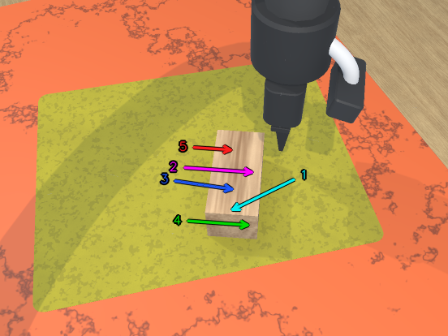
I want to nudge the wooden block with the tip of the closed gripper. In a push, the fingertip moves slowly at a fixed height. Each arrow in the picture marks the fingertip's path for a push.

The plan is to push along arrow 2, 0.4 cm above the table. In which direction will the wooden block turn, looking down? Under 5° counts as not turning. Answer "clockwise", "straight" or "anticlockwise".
clockwise

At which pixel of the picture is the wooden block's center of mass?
(236, 183)

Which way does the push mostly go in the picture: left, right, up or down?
right
